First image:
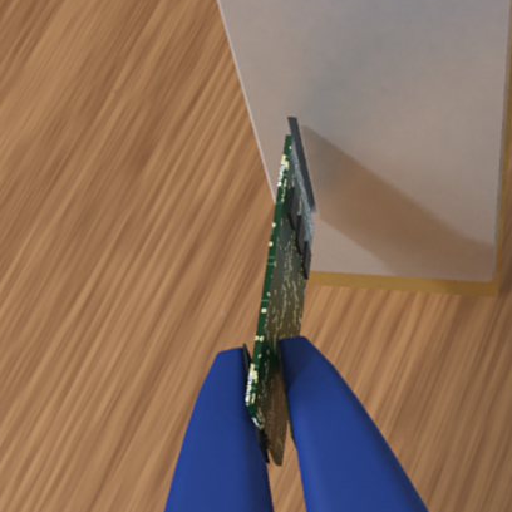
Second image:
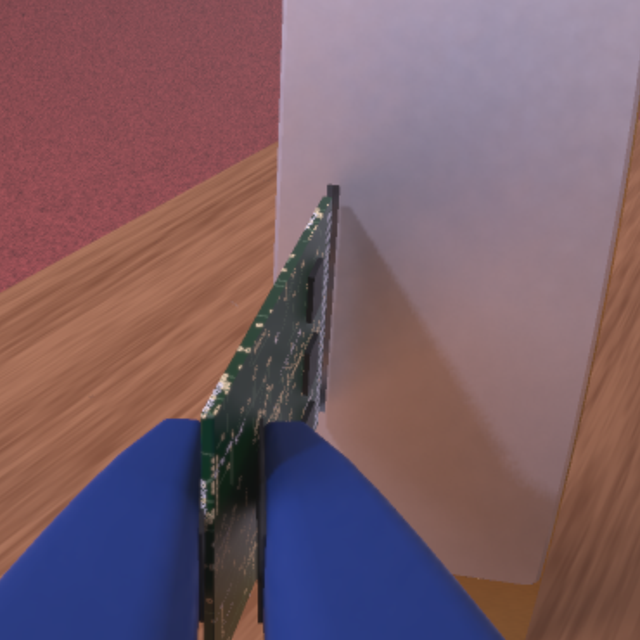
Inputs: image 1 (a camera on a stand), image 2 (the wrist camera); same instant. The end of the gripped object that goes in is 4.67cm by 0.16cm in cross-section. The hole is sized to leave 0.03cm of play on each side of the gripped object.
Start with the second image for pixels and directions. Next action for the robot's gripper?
It's lined up and straight, so guide it straight in.
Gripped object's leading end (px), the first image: (301, 183)
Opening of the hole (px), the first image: (303, 168)
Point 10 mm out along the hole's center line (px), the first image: (298, 203)
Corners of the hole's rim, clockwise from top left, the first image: (287, 116), (296, 117), (317, 213), (309, 212)
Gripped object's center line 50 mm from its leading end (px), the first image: (273, 375)
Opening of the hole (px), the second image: (326, 305)
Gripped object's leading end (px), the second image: (320, 316)
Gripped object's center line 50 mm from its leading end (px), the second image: (241, 492)
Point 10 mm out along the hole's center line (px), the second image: (314, 332)
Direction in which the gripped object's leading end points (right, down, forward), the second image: [0.26, -0.34, 0.90]
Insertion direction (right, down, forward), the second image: [0.27, -0.34, 0.90]
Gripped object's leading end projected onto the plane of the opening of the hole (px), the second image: (326, 305)
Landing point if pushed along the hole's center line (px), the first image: (303, 168)
